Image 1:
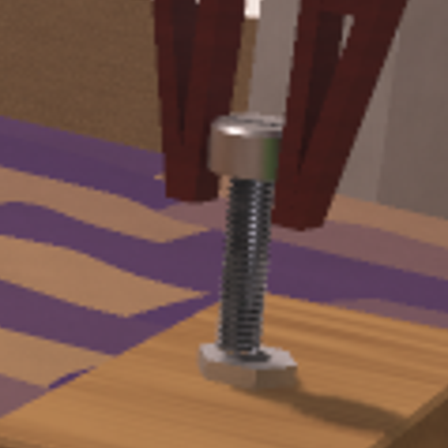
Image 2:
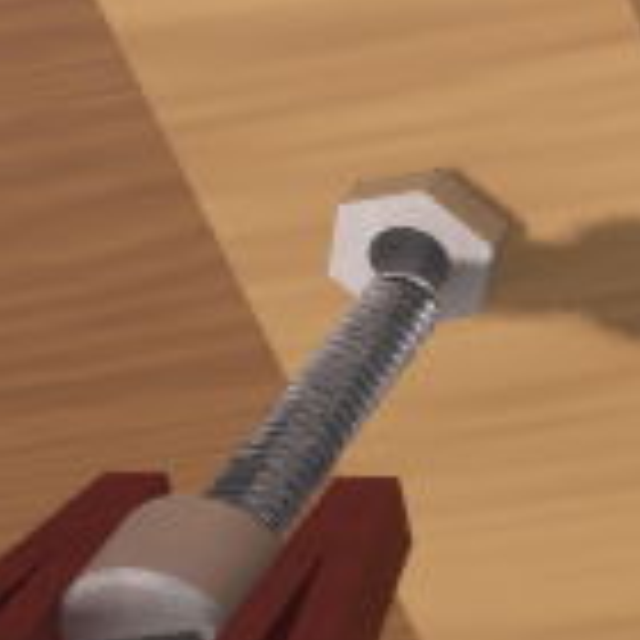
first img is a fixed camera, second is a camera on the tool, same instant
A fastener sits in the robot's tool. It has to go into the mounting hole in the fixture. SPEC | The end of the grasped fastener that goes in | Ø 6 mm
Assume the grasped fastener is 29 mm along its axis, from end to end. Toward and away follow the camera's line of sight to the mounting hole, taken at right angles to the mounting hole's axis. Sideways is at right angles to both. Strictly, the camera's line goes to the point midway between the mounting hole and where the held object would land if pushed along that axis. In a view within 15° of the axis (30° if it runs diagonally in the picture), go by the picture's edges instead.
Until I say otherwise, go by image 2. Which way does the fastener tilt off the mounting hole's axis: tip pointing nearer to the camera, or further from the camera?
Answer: Nearer
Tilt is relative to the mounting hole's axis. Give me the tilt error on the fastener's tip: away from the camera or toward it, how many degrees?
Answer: Toward the camera, 2°
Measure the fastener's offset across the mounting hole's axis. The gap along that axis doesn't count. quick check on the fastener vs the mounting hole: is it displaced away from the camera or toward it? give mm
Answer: away from the camera, 2.0 mm
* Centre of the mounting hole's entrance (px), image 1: (247, 355)
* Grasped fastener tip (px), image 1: (238, 348)
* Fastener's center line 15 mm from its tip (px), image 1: (247, 234)
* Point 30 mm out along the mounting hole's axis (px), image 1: (275, 125)
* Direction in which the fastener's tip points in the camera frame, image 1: [-0.06, 0.95, 0.30]
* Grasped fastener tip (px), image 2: (405, 300)
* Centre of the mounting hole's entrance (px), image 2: (409, 260)
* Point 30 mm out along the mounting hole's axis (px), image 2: (147, 592)
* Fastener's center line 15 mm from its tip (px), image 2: (286, 458)
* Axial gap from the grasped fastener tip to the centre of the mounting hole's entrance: 1.4 mm
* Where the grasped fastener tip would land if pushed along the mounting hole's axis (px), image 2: (415, 288)
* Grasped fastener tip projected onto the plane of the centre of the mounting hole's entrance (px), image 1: (236, 358)
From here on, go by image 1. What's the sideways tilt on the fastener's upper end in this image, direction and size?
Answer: Left, 2°
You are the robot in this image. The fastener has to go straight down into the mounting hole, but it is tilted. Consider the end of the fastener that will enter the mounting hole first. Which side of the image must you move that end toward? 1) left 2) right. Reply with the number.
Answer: 1
